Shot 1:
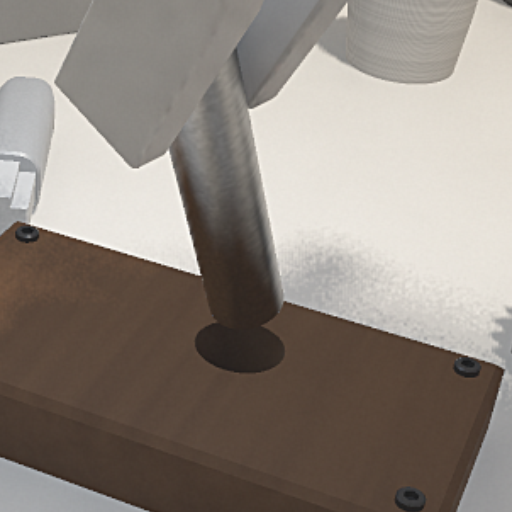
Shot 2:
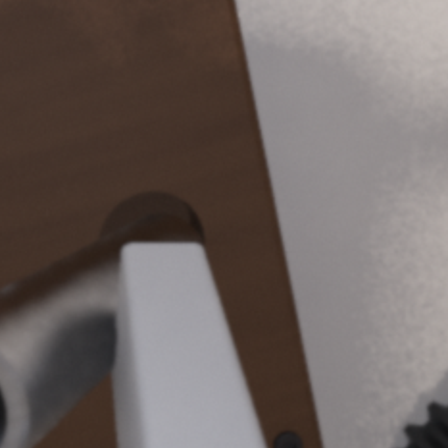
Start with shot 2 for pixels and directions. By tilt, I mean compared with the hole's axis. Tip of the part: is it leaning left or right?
Right.
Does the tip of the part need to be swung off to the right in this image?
No.
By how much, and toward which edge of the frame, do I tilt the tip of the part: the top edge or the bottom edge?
3° toward the top edge
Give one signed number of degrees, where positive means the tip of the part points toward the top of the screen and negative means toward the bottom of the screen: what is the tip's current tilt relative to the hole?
-3
